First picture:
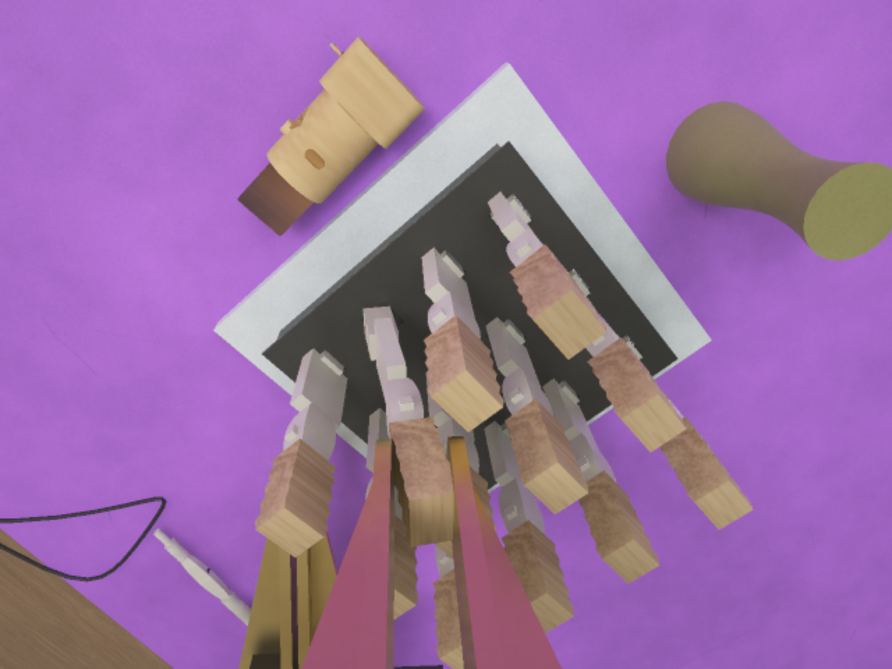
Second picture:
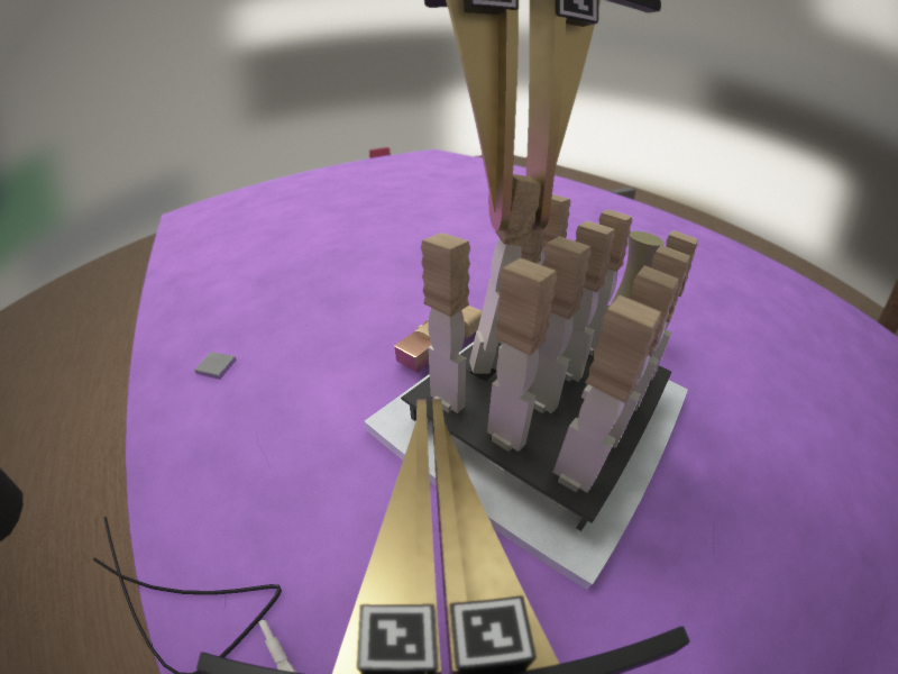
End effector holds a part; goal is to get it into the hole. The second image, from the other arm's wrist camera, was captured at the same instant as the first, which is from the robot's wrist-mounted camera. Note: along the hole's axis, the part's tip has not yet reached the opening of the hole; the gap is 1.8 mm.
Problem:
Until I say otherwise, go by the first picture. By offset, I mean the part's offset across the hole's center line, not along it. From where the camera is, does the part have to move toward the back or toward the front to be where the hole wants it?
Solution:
back
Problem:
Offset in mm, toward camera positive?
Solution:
1.5 mm
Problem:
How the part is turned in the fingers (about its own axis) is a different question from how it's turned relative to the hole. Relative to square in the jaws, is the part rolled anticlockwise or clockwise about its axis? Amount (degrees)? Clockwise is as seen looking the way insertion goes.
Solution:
0°
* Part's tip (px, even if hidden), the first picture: (376, 318)
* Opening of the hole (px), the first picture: (382, 320)
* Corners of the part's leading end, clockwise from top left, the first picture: (363, 308), (388, 306), (389, 328), (365, 331)
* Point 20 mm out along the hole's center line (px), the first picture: (381, 346)
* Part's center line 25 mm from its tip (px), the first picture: (385, 351)
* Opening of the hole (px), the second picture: (483, 371)
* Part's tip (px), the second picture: (479, 367)
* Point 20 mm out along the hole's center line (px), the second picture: (485, 343)
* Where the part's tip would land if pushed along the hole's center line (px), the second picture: (479, 370)
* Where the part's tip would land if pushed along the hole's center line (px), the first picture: (377, 316)
